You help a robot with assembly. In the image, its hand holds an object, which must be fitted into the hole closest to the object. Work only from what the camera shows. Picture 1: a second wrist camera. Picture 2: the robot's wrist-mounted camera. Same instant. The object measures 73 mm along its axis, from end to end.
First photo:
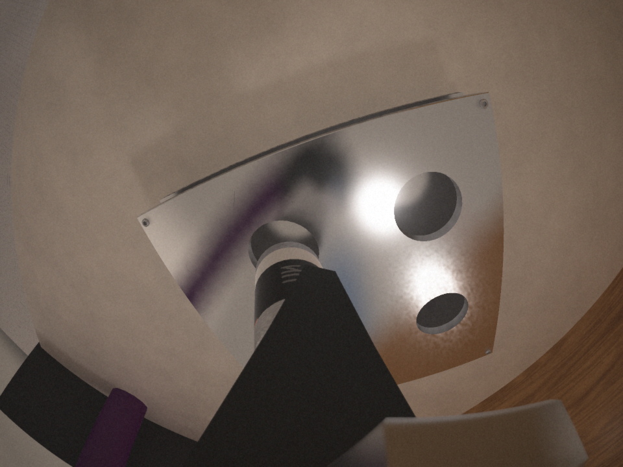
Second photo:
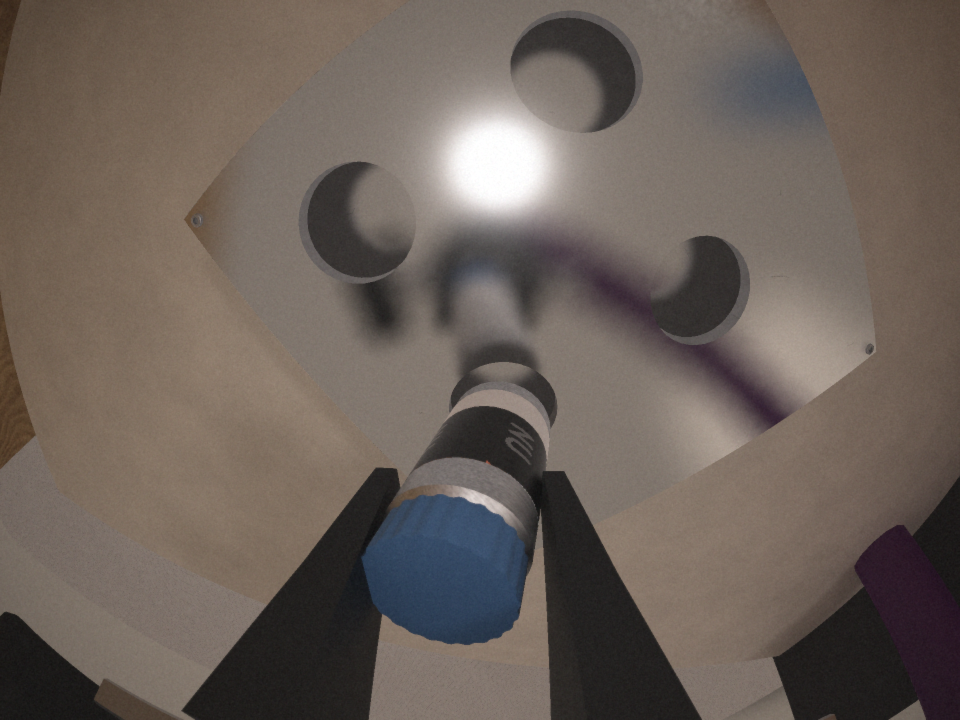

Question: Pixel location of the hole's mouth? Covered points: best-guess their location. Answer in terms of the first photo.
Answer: (283, 253)

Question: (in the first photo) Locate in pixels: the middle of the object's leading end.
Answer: (288, 270)

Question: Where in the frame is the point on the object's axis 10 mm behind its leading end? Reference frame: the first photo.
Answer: (290, 279)

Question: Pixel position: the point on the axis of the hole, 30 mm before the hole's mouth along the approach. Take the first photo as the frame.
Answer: (274, 287)

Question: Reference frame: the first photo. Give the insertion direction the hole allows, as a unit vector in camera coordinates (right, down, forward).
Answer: [0.02, -0.46, 0.89]

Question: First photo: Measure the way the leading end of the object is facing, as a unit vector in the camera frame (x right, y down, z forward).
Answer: [-0.18, -0.34, 0.92]

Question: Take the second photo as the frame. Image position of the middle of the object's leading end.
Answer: (501, 425)

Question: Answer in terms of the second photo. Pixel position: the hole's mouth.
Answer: (503, 410)

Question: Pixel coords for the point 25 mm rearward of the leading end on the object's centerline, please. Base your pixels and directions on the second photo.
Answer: (486, 464)

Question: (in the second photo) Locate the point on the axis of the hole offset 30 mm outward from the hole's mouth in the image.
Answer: (504, 464)

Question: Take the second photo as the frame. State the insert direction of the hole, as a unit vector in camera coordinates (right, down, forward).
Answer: [0.02, -0.46, 0.89]

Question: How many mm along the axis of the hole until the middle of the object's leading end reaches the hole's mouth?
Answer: 15.7 mm

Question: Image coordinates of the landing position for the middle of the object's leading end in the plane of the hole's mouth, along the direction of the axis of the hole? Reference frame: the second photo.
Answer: (501, 400)

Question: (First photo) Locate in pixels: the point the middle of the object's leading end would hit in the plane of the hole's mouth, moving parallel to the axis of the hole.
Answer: (291, 254)

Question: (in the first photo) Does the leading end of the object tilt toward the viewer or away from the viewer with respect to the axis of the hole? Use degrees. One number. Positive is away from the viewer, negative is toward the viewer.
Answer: 9.5

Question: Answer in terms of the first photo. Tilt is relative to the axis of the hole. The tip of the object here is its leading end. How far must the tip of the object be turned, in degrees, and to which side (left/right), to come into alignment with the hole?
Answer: 9.7 degrees, right

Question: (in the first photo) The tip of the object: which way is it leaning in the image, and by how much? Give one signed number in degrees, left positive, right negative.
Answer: 9.7°

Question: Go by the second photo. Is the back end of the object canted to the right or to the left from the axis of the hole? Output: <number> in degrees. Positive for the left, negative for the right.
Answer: 9.3

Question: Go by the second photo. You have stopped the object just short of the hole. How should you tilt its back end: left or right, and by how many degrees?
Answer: Right, 9.3°
